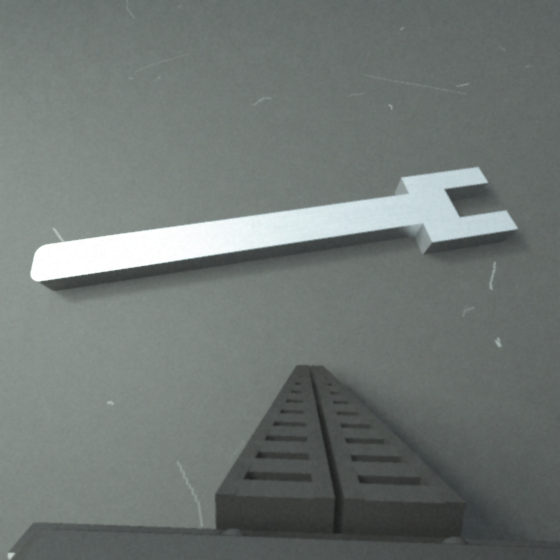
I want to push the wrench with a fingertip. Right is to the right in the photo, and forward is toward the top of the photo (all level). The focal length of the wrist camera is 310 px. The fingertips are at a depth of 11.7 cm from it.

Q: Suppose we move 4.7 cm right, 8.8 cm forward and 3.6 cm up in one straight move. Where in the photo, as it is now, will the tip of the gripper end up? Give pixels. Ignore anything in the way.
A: (422, 141)

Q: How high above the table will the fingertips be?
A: 4.1 cm

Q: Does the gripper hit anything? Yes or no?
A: No
